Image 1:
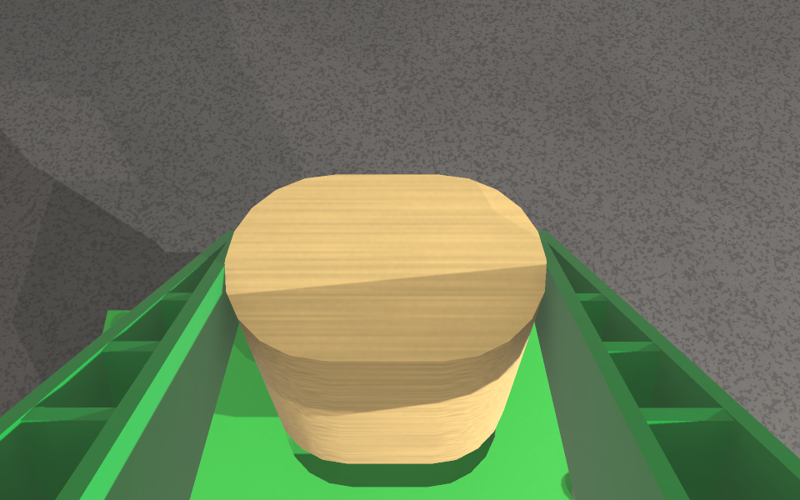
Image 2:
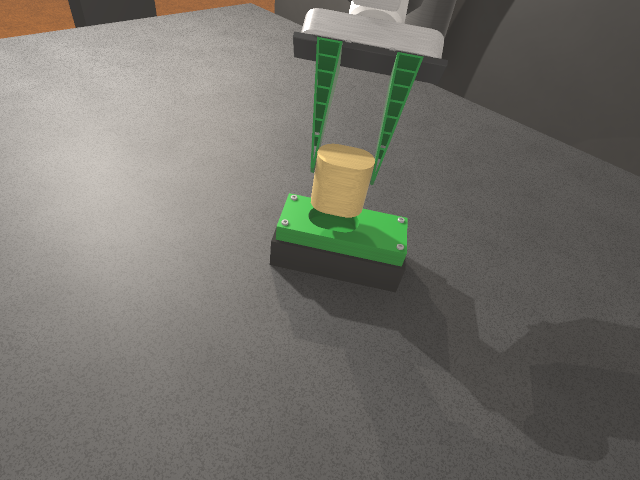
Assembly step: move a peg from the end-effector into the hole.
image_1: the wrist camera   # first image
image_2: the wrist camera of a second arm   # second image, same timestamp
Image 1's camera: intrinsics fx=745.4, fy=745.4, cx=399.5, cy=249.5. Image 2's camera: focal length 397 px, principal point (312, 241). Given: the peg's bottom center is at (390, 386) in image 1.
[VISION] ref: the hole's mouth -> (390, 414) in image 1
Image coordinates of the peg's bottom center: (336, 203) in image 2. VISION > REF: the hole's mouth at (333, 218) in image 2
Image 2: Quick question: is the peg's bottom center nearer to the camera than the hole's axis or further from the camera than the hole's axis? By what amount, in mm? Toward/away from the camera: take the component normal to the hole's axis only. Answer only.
Further, 0.1 mm
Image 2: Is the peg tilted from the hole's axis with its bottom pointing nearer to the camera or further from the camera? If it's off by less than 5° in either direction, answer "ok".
ok
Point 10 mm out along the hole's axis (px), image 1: (389, 396)
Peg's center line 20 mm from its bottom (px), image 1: (388, 340)
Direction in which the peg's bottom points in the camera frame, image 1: [0.00, 0.52, 0.85]
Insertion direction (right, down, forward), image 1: [0.00, 0.52, 0.85]
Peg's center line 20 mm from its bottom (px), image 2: (340, 183)
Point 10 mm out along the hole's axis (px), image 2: (335, 209)
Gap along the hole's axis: 15.6 mm
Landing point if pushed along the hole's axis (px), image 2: (333, 218)
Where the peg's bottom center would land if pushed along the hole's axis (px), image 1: (391, 414)
